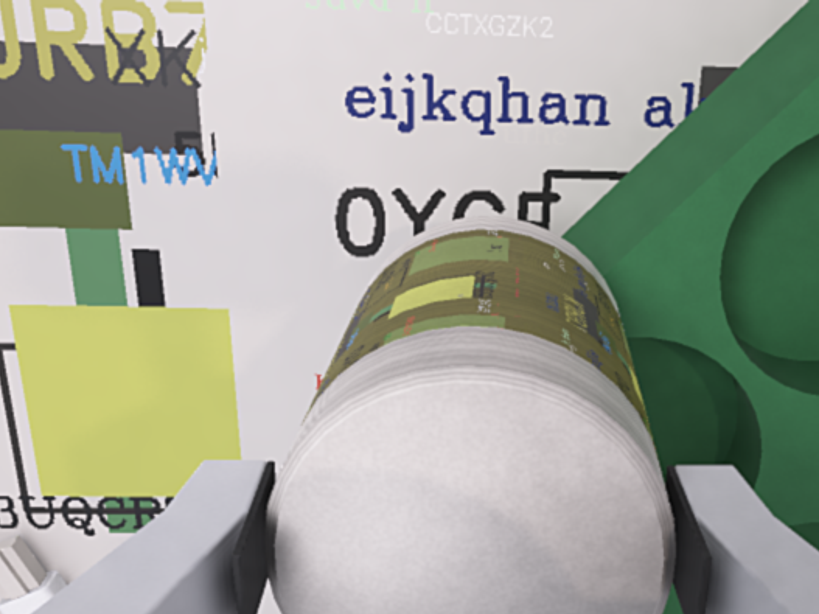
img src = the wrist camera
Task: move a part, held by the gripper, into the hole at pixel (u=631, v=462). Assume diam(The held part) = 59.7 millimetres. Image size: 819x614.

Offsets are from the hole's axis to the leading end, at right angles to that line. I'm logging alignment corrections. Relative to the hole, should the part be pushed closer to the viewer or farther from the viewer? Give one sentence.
It should be pushed farther from the viewer.

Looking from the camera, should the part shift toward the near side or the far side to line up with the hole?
Far side

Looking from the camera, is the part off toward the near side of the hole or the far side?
Near side

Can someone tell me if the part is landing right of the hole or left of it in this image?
It's landing left of it.

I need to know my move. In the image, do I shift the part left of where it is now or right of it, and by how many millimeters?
Right of it, 26.4 mm

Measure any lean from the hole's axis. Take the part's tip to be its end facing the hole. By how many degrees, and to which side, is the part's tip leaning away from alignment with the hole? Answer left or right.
3 degrees, right
